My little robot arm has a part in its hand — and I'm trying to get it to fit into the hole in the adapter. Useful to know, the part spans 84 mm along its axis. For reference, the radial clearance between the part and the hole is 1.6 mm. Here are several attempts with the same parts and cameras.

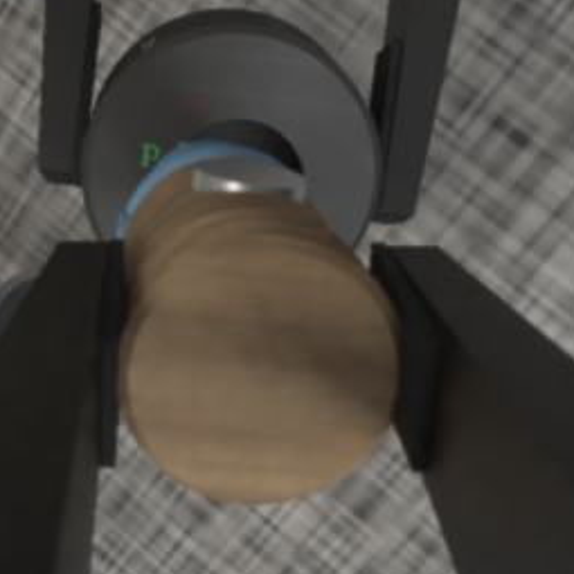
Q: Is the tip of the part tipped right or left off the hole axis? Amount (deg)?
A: 2 degrees left
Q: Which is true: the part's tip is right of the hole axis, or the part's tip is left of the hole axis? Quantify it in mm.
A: 7 mm left
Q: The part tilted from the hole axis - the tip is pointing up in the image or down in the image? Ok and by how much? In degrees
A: 1 degree down
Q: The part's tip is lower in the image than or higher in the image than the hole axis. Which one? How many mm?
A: 0 mm
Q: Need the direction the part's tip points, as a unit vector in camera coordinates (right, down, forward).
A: [-0.03, -0.32, 0.95]

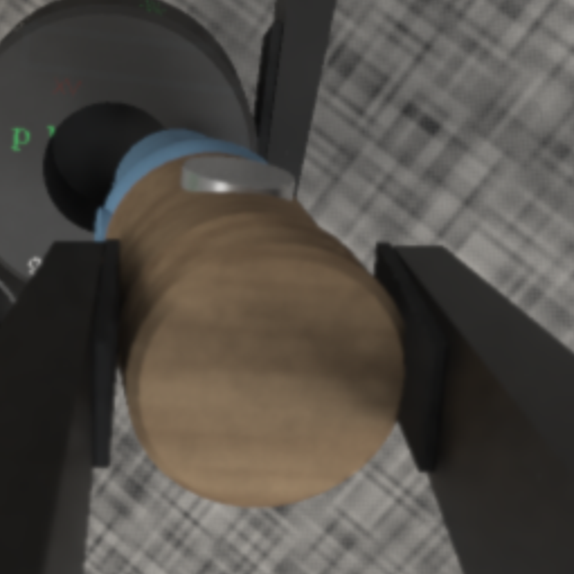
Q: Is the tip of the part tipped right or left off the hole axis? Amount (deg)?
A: 7 degrees left
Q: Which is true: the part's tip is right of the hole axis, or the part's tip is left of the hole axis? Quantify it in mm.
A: 12 mm right
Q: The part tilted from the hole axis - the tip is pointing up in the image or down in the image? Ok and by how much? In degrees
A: 1 degree up
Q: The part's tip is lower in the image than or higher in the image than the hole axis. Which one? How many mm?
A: 1 mm lower
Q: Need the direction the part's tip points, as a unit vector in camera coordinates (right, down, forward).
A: [-0.11, -0.35, 0.93]

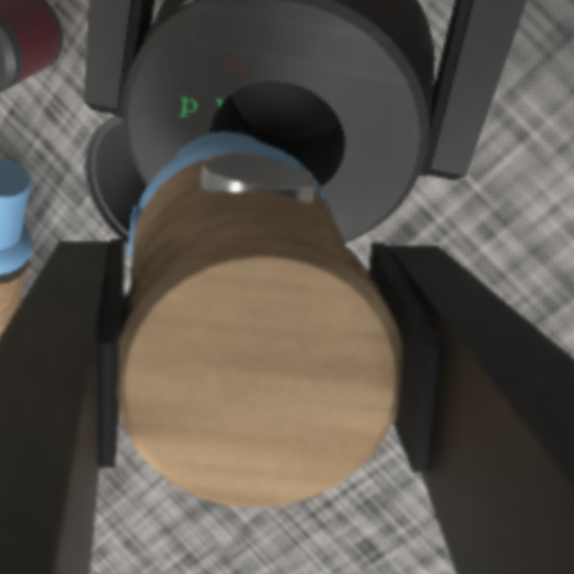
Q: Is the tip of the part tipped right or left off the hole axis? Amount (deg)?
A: 8 degrees left
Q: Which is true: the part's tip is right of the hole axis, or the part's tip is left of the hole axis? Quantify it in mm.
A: 7 mm left
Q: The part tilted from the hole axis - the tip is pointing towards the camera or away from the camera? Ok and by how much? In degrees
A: 21 degrees away
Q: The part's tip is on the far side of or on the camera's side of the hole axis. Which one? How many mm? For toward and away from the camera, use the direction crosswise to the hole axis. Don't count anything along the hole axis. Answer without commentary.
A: 4 mm to the far side
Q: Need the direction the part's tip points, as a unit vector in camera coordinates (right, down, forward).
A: [0.02, -0.35, 0.94]

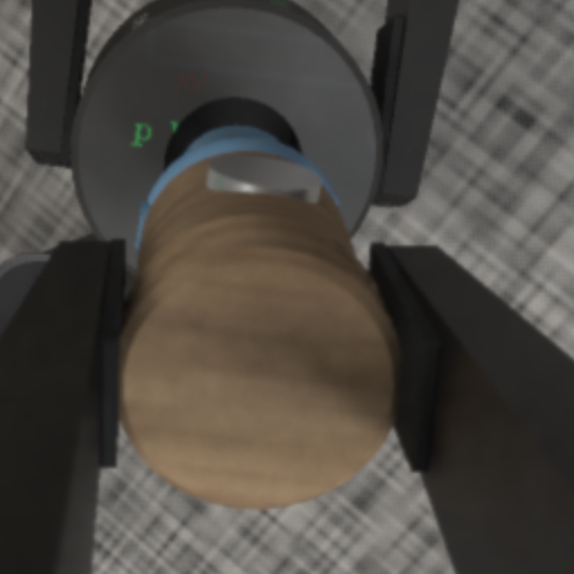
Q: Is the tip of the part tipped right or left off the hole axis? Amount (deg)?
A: 2 degrees right
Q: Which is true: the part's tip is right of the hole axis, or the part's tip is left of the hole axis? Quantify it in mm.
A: 0 mm
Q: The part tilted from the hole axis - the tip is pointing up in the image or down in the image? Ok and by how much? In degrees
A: 1 degree up
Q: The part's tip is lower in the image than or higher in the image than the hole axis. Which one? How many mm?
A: 2 mm lower
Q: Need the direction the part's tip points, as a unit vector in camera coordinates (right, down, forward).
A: [0.05, -0.37, 0.93]

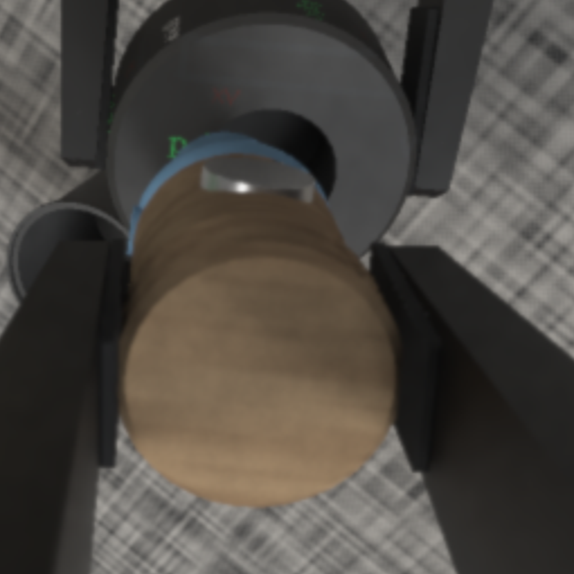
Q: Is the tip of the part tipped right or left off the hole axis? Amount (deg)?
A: 2 degrees left
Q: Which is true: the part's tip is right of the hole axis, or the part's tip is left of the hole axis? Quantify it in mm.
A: 8 mm left
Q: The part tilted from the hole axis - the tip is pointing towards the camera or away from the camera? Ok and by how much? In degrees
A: 10 degrees away
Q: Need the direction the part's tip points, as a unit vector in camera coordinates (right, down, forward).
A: [0.02, -0.35, 0.94]

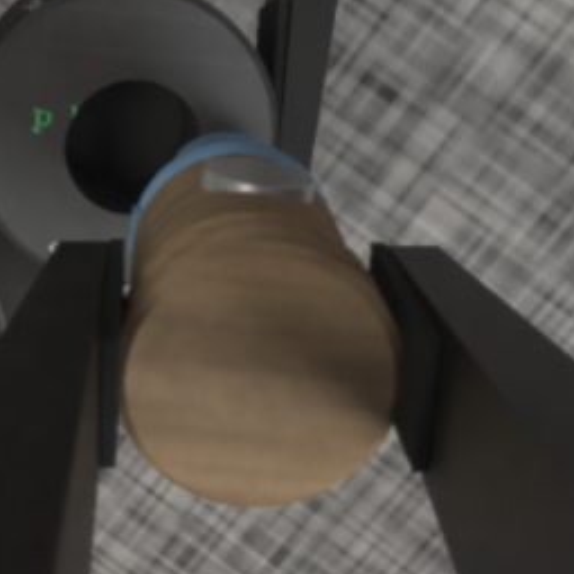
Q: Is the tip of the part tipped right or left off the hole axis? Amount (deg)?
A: 9 degrees right
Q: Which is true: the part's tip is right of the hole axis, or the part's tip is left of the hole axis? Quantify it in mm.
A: 15 mm right
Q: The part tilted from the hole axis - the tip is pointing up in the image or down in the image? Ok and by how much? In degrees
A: 1 degree down
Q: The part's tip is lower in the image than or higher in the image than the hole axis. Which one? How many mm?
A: 6 mm lower
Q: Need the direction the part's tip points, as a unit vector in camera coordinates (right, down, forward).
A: [0.02, -0.35, 0.94]

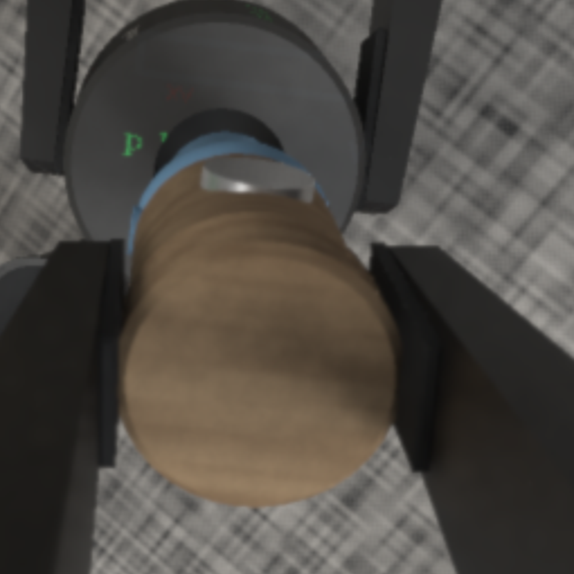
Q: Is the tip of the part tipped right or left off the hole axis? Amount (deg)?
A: 0 degrees
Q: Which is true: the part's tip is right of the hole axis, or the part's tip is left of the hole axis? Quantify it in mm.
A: 0 mm
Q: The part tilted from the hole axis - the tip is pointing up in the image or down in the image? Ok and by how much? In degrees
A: 0 degrees
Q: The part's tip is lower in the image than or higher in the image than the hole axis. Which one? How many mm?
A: 0 mm
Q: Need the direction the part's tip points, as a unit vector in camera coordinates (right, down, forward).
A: [0.02, -0.35, 0.94]
